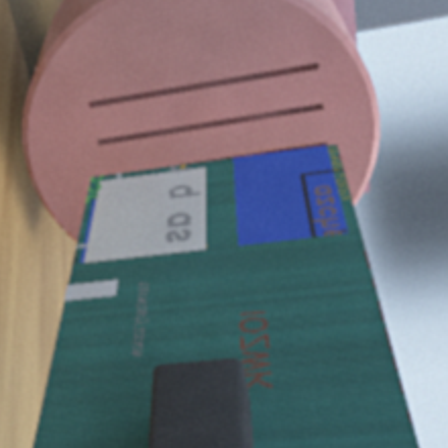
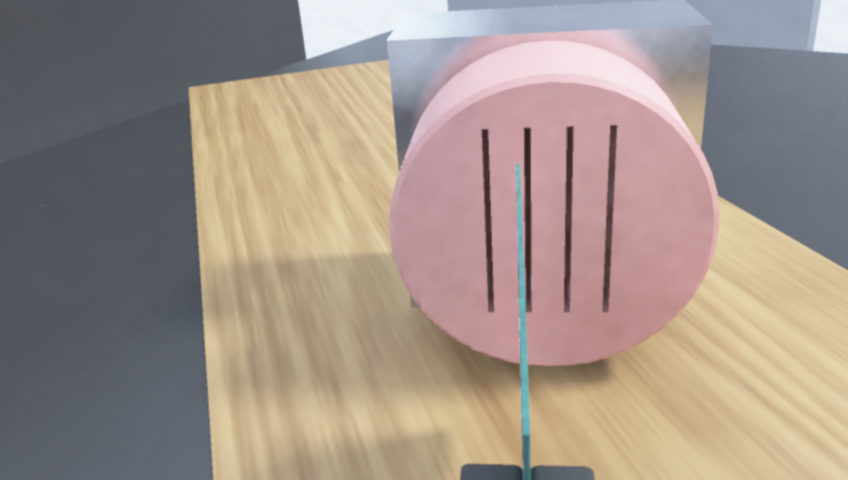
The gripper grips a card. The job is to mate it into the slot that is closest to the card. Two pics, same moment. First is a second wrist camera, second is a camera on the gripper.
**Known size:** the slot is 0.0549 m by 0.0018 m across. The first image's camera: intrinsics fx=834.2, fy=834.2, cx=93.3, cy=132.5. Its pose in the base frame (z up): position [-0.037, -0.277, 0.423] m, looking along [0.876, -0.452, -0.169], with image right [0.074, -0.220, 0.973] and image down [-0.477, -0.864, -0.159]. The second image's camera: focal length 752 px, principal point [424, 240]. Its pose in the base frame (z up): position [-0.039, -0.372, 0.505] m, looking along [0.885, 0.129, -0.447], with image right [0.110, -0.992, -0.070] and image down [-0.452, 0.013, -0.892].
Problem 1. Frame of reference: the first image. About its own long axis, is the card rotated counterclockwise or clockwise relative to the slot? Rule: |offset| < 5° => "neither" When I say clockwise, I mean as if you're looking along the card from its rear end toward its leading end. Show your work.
Across its leading end, its midline runs from [97, 177] to [330, 146]
Matched to the slot, that would run from [97, 177] to [330, 146]
So it's rolled about 0°
Final answer: neither
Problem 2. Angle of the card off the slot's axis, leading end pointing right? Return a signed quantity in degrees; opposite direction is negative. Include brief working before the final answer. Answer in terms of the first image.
Leading end at [210, 162]
50 mm back along its center line: [212, 318]
If it were straight, that would be at [225, 314]
The difference has a component of 12.9 px left
At about 6.03 px/mm, that's 12.9 / 6.03 = 2.1 mm
Its rear end leans asin(2.1 / 50) = 2° that way, so its leading end points right
Final answer: 2
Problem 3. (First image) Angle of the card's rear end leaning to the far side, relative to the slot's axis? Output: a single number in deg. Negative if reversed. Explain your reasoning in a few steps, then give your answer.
If it were straight, the card would be seen about 31° from end-on
It's seen about 32° from end-on
Its rear end leans 32 - 31 = 1° to the far side, so its leading end points to the near side
Final answer: 1
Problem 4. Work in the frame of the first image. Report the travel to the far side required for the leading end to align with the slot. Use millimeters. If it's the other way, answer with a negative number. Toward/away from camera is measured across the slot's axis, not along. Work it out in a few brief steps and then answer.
The first image: leading end at [210, 162], slot at [208, 124]
The second image: leading end at [519, 264], slot at [528, 225]
Let g be the gap along the axis, d the offset away from the first image's camera, and s the offset to the right in the first image
s ≈ -0.2 mm
In the first image it looks 8.2 mm out along the axis: 0.47 g + 0.88 d = 8.2
In the second image it looks -2.3 mm across the axis (right is positive): 1.0 d + 0.09 s = -2.3
Solving: g = 21.7 mm, d = -2.3 mm
Final answer: 2.3
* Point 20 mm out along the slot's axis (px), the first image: [212, 167]
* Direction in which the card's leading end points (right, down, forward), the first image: [0.11, -0.49, 0.86]
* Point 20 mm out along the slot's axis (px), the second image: [529, 261]
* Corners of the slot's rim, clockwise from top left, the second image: [523, 130], [530, 129], [531, 310], [525, 310]
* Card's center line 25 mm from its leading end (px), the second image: [521, 325]
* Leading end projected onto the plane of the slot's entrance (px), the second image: [519, 226]
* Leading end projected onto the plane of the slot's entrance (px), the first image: [206, 116]
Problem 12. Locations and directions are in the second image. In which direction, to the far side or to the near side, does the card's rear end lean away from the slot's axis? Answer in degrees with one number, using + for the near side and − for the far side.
-3
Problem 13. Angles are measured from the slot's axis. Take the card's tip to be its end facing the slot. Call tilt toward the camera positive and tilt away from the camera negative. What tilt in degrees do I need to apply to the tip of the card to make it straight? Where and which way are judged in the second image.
-3°
